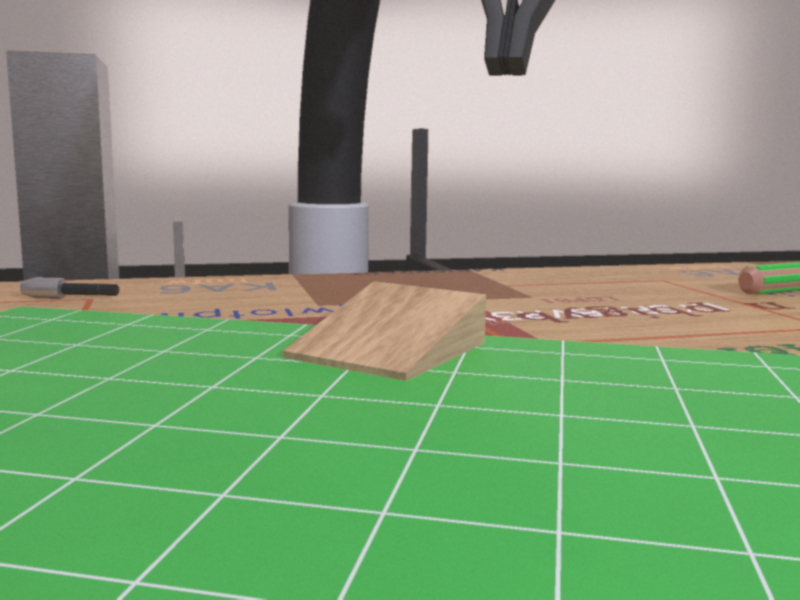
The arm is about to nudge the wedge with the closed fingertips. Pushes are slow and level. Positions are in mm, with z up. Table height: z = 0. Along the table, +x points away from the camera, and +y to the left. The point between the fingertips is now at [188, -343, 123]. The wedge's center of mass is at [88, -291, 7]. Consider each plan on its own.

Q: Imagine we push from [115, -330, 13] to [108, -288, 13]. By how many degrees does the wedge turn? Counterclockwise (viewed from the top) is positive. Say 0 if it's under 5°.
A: 14

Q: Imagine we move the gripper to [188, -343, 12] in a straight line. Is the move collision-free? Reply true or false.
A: true

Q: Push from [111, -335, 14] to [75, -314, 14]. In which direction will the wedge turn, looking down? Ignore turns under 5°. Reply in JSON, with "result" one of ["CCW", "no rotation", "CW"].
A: {"result": "CW"}

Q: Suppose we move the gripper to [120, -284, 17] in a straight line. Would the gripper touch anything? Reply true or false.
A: true

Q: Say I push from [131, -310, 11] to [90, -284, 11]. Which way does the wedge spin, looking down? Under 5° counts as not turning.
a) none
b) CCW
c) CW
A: b

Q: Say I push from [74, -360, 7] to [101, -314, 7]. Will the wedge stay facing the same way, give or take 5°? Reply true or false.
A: false

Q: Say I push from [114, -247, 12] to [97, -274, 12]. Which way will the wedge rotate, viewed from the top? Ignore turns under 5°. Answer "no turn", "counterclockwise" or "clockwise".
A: no turn

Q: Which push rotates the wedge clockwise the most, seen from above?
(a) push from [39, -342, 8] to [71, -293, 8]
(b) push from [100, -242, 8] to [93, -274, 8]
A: (a)

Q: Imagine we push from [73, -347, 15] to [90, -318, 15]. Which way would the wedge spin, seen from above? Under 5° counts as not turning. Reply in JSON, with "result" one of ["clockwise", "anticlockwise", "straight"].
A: {"result": "anticlockwise"}

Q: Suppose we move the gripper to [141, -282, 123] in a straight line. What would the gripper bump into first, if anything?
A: Nothing

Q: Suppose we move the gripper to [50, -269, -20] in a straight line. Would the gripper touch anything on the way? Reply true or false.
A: true

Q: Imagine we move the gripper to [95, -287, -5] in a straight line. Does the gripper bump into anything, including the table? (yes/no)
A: yes

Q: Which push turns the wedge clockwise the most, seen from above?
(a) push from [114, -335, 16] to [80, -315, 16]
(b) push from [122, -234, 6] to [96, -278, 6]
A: (a)
